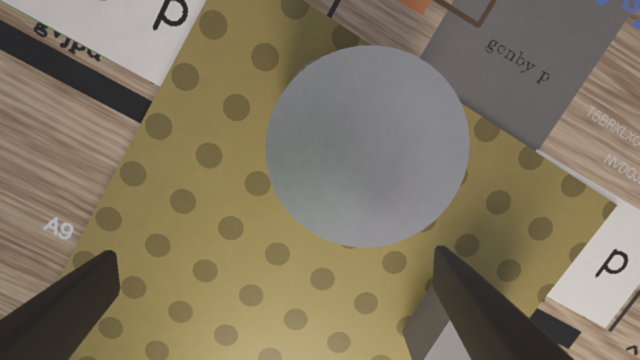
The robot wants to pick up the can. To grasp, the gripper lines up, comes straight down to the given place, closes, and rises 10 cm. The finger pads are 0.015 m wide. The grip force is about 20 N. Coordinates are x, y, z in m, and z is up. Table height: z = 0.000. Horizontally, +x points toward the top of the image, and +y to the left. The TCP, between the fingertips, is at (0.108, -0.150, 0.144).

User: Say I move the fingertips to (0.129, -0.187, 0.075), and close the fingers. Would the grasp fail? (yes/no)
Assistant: no

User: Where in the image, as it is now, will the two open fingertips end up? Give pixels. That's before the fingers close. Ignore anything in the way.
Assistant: (259, 156) and (478, 154)
